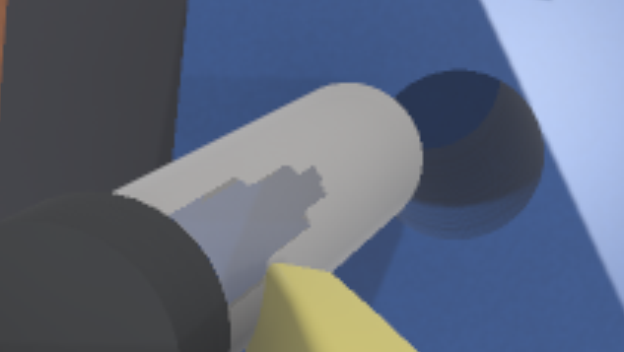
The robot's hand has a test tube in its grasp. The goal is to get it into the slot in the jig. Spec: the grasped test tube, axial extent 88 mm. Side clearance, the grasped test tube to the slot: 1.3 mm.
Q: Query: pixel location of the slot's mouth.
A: [456, 156]

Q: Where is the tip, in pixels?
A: [350, 155]

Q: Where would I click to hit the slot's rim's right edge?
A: [544, 156]

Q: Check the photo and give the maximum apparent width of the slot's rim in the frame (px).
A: 176

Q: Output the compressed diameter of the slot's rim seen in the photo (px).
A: 168

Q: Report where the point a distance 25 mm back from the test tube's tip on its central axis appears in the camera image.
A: [291, 196]

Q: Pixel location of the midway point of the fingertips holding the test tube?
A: [99, 293]

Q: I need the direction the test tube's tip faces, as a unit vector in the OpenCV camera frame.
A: [0.27, -0.17, 0.95]

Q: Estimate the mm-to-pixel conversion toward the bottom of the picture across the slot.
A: 10.5

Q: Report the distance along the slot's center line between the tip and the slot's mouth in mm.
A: Can't tell exactly when looking along the axis: about 0 to 16 mm. A side view would settle it.

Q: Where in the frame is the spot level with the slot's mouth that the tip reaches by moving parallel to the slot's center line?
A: [349, 149]

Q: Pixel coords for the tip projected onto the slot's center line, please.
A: [459, 162]

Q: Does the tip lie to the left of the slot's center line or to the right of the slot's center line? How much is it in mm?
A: 9.9 mm left

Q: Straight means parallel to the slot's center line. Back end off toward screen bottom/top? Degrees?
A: Toward screen top, 5°

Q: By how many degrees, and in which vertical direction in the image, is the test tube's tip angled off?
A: 5° down

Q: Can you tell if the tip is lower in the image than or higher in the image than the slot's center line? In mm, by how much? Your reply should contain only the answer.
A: 0.6 mm higher

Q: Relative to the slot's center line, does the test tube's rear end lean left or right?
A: left

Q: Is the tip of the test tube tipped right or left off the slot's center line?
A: right
